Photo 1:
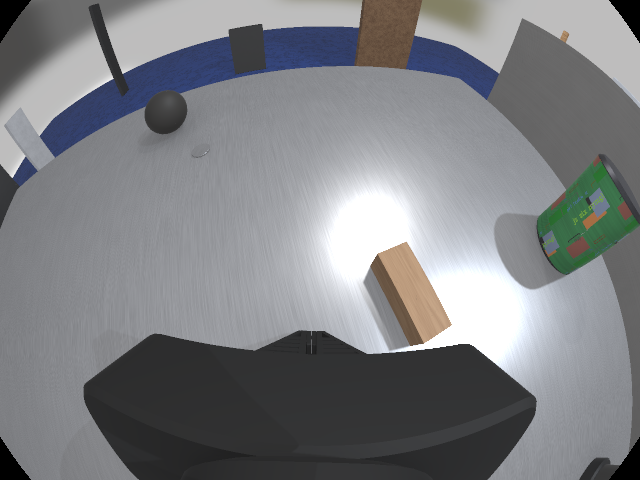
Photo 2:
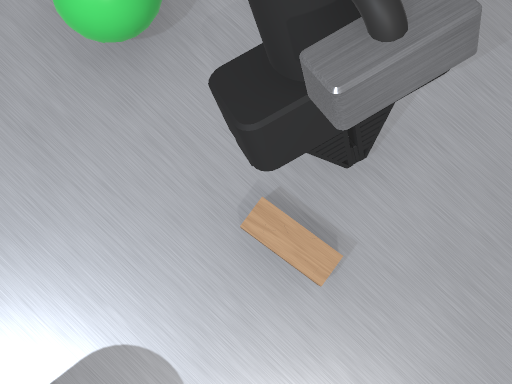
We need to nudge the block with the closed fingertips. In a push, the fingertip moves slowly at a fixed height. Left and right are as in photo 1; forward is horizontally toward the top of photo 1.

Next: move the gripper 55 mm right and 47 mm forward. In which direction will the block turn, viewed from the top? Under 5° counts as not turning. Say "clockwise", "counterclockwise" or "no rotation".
clockwise

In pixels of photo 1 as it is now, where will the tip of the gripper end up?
[400, 259]

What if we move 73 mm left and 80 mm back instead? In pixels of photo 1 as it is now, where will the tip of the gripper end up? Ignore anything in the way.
[184, 452]

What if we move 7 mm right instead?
[323, 337]
